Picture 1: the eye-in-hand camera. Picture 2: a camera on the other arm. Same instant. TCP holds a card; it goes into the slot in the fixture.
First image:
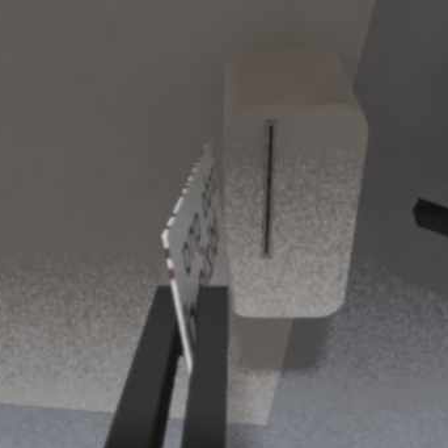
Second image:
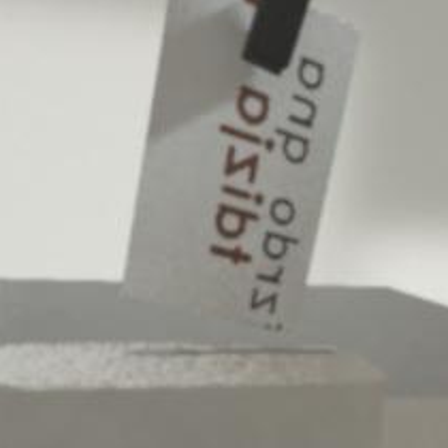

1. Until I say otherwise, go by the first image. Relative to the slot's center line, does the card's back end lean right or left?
left
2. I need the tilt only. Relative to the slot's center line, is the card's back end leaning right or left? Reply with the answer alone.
left
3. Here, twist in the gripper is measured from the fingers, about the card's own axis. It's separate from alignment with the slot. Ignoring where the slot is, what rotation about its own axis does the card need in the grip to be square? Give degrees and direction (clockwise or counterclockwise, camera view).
8° clockwise
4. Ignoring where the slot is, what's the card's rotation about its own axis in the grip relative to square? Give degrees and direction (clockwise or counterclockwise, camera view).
8° counterclockwise
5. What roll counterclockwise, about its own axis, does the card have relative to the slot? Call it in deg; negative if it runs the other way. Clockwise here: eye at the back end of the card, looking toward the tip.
8
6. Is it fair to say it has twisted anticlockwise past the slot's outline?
Yes
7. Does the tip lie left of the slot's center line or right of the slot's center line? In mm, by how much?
left, 17.7 mm
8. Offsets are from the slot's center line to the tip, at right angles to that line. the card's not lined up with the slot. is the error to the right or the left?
to the left
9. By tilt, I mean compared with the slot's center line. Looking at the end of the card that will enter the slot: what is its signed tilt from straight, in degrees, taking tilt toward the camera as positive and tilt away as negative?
-12°
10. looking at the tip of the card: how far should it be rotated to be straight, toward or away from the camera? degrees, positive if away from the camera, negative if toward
-12°
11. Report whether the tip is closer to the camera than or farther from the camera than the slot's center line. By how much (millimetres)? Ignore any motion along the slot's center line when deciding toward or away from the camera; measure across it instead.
farther, 2.7 mm
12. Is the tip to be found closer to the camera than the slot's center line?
no
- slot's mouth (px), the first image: [268, 194]
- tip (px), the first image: [220, 211]
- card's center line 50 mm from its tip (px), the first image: [204, 273]
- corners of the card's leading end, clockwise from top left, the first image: [208, 141], [211, 141], [231, 274], [228, 274]
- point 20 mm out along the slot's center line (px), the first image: [271, 225]
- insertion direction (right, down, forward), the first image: [0.00, -0.57, 0.82]
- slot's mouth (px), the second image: [237, 348]
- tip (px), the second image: [212, 316]
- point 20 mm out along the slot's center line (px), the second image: [238, 272]
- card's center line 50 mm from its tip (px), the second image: [248, 134]
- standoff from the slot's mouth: 5.8 mm
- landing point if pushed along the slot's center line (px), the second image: [212, 336]
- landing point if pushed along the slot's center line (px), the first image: [220, 202]
